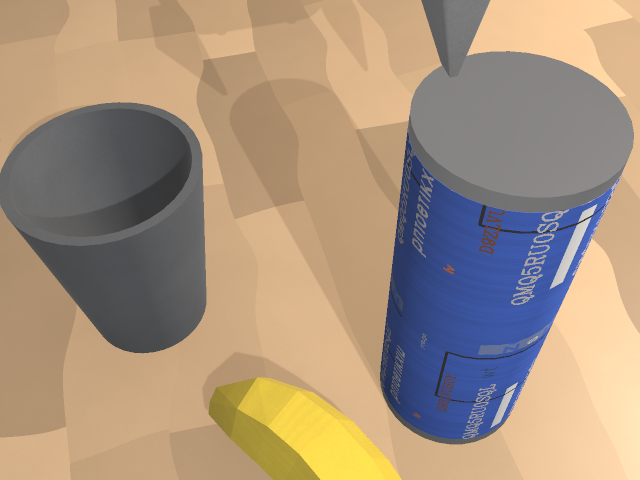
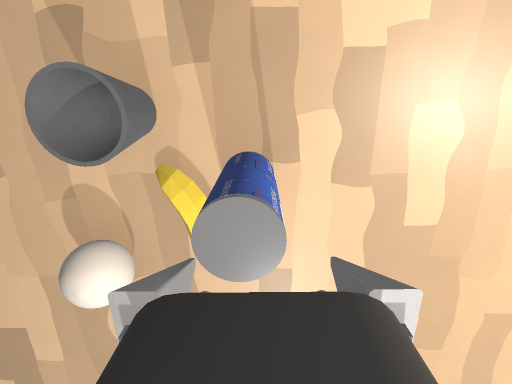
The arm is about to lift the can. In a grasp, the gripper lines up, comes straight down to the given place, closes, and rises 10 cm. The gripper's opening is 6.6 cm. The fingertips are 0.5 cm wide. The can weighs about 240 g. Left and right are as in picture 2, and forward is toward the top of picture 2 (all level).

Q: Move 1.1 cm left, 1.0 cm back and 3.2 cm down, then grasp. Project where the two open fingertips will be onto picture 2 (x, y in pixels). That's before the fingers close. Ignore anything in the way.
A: (190, 246) and (297, 245)

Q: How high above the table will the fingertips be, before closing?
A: 12.0 cm

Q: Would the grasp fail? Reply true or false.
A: false

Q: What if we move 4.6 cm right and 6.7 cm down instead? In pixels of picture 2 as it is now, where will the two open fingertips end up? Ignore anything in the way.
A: (279, 210) and (371, 208)

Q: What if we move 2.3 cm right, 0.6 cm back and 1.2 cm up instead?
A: (240, 289) and (386, 288)

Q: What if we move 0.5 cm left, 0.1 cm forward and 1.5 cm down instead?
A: (191, 244) and (314, 242)

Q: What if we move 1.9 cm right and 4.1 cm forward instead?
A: (232, 181) and (383, 178)
